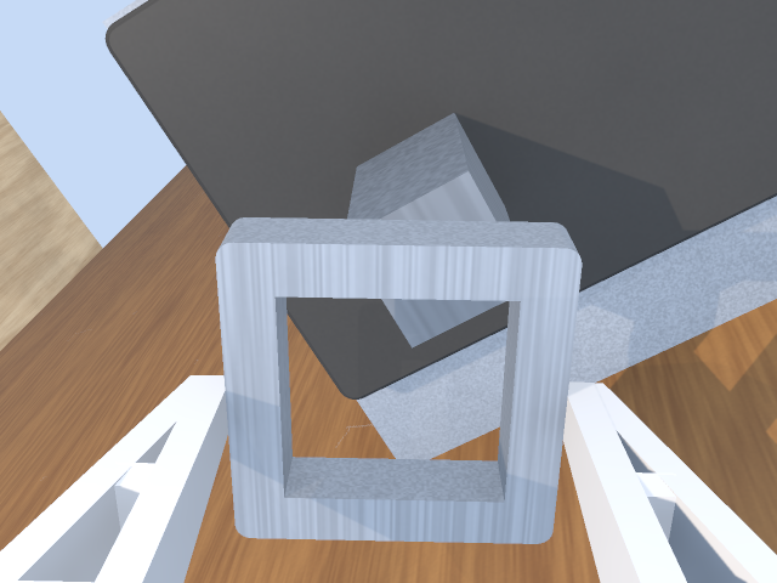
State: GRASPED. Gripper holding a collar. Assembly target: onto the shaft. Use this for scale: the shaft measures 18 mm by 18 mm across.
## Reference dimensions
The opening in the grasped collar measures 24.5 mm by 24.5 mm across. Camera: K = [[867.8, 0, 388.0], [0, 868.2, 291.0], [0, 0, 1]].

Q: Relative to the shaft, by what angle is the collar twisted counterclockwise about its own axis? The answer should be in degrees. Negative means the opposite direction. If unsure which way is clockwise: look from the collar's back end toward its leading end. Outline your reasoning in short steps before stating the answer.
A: Across its leading end, its midline runs from (239, 365) to (554, 371)
Matched to the shaft, that would run from (264, 433) to (539, 298)
So it's rolled about 30° clockwise
Answer: -30
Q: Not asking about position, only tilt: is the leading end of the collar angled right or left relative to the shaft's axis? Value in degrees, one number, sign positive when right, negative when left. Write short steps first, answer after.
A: Leading end at (396, 368)
10 mm back along its center line: (395, 415)
If it were straight, that would be at (395, 415)
The difference has a component of 0.0 px right
At about 9.66 px/mm, that's 0.0 / 9.66 = 0.0 mm
Its back end leans asin(0.0 / 10) = 0° that way
Answer: 0
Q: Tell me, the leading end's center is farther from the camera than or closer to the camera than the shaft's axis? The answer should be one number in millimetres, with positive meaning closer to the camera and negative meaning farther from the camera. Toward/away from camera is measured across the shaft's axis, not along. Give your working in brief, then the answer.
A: Leading end at (396, 368), shaft at (439, 263)
Gap along the axis ≈ 17.0 mm
Pushed straight on, it lands at (397, 306)
Its miss has a component of 41.3 px farther from the camera
Scale that way ≈ 7.04 px/mm
Offset = 41.3 / 7.04 = 5.9 mm
Answer: -5.9
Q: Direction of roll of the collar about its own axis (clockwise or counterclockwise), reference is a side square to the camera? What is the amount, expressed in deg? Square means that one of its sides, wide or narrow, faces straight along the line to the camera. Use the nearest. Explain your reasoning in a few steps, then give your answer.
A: Across its leading end, its midline runs from (239, 365) to (554, 371)
Square to the camera, that would run from (239, 365) to (554, 371)
So it's rolled about 0°
Answer: 0°
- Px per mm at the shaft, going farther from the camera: 7.2
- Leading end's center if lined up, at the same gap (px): (444, 320)
